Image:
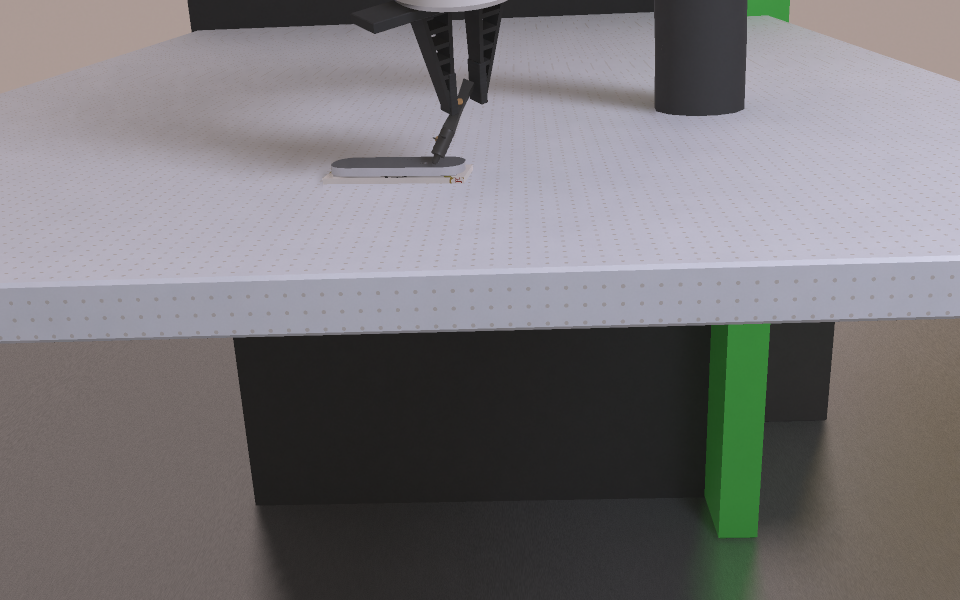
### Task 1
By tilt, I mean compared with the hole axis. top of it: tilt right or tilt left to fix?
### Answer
left

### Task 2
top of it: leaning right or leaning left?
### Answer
right

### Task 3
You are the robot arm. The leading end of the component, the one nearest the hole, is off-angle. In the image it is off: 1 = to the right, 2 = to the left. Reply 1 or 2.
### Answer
2

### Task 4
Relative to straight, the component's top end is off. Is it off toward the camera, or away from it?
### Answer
away

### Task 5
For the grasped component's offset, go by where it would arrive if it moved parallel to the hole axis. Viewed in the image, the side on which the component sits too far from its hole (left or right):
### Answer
Right
